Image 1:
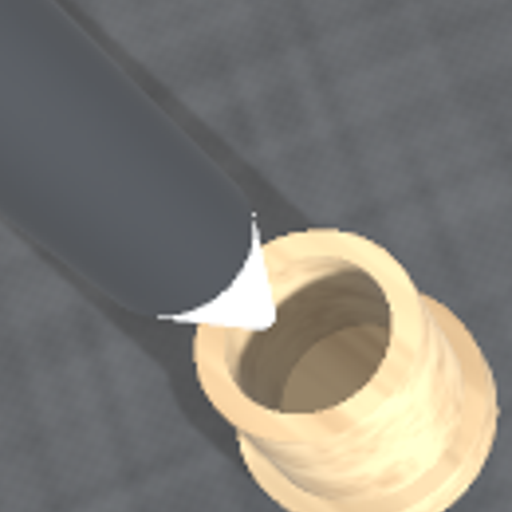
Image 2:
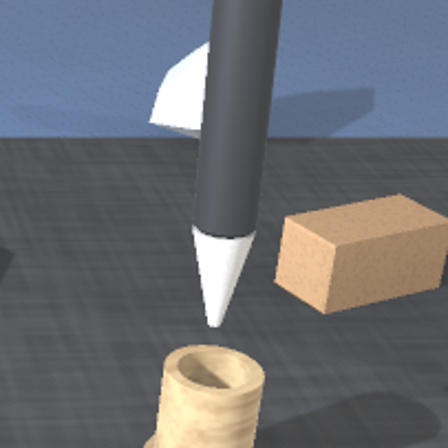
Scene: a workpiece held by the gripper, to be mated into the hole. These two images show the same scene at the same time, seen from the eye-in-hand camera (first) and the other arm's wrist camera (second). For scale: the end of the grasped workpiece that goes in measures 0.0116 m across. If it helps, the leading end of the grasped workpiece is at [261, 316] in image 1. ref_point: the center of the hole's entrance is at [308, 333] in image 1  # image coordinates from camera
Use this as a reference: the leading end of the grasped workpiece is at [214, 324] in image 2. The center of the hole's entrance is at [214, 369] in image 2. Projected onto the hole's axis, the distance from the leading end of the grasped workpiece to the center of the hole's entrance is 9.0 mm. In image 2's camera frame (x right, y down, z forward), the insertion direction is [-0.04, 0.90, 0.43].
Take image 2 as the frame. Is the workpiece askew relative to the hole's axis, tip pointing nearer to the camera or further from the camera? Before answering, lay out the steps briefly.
Tip at [214, 324]
50 mm back along its center line: [240, 71]
If it were straight, that would be at [249, 76]
The difference has a component of 4.3 px further from the camera
At about 1.69 px/mm, that's 4.3 / 1.69 = 2.5 mm
Its rear end leans asin(2.5 / 50) = 3° that way, so its tip points nearer to the camera
Final answer: nearer
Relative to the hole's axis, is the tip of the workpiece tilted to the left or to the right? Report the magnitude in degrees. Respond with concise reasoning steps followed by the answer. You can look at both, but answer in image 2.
Tip at [214, 324]
50 mm back along its center line: [240, 71]
If it were straight, that would be at [249, 76]
The difference has a component of 10.1 px to the left
At about 5.75 px/mm, that's 10.1 / 5.75 = 1.8 mm
Its rear end leans asin(1.8 / 50) = 2° that way, so its tip points to the right
Final answer: right, 2°
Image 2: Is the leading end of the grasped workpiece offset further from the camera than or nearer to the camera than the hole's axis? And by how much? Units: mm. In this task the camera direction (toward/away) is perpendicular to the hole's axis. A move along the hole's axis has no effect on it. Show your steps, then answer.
Image 2: tip at [214, 324], hole at [214, 369]
Image 1: tip at [261, 316], hole at [308, 333]
Let g be the gap along the axis, d the offset away from image 2's camera, and s the offset to the right in image 2
s ≈ -1.2 mm
In image 2 it looks 8.6 mm out along the axis: 0.87 g + 0.49 d = 8.6
In image 1 it looks -2.0 mm across the axis (right is positive): -0.8 d + 0.6 s = -2.0
Solving: g = 9.0 mm, d = 1.6 mm
Final answer: further, 1.6 mm
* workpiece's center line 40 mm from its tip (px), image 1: [73, 151]
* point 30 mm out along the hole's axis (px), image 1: [210, 210]
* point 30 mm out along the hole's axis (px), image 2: [234, 229]
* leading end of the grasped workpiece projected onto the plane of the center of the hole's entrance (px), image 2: [208, 364]
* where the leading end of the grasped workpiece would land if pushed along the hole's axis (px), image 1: [288, 349]
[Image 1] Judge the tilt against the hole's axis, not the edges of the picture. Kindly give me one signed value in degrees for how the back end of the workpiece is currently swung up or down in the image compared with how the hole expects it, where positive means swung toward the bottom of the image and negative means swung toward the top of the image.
+2°
